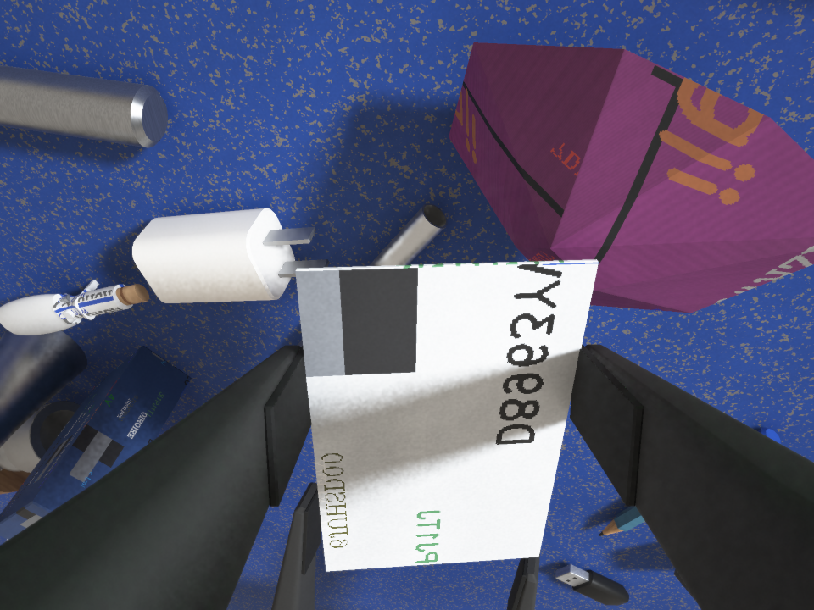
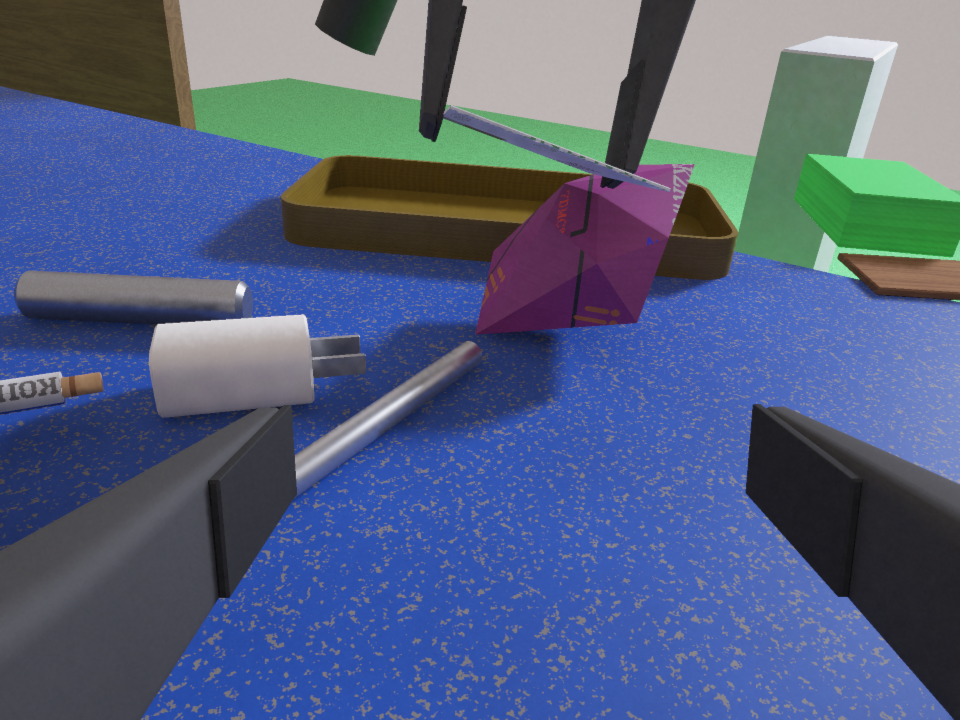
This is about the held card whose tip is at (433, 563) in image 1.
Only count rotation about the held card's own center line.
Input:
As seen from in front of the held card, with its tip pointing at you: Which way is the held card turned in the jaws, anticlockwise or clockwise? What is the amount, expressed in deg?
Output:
clockwise, 5°
